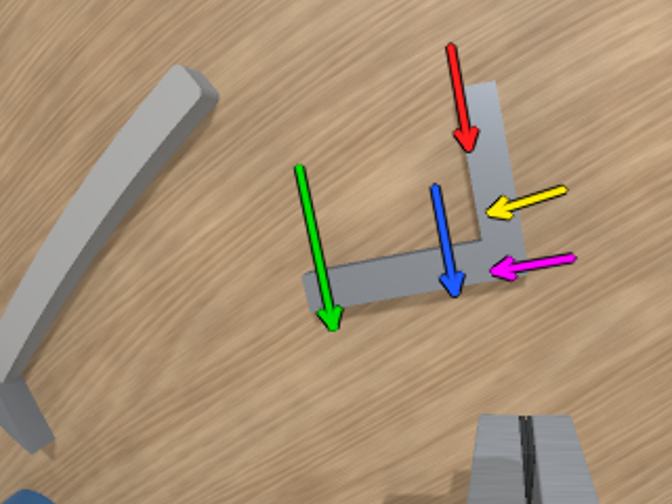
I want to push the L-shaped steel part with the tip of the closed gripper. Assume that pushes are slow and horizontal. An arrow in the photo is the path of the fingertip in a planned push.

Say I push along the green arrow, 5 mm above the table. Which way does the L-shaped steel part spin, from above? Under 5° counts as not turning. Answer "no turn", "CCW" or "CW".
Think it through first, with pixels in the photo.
The push goes from [299, 167] to [333, 327].
In the photo, it goes mostly down.
The center of mass is at [443, 228].
The push's line passes left of the center of mass.
Pushing down, left of the center of mass, turns it counterclockwise.
Answer: CCW
